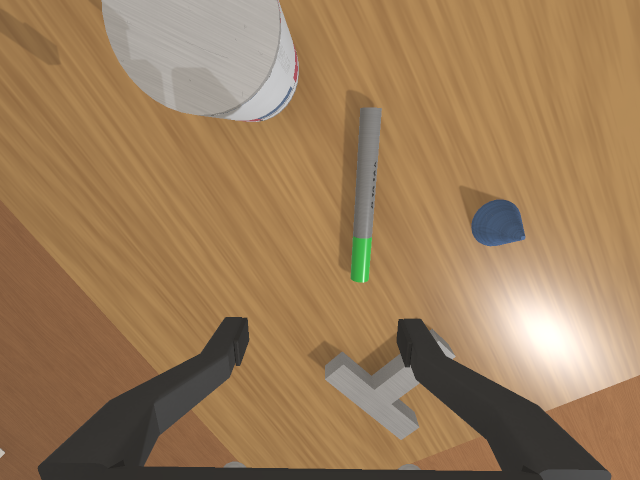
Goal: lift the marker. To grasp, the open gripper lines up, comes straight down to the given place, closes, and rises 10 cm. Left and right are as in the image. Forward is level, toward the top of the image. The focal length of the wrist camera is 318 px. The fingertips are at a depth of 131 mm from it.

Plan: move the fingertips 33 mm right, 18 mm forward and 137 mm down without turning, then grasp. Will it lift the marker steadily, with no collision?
No
